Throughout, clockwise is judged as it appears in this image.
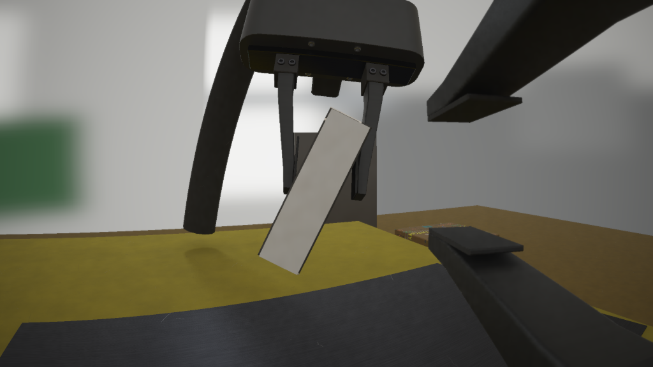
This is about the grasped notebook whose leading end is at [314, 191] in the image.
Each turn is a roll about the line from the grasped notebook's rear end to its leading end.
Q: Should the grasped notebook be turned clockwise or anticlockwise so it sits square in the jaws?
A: Anticlockwise
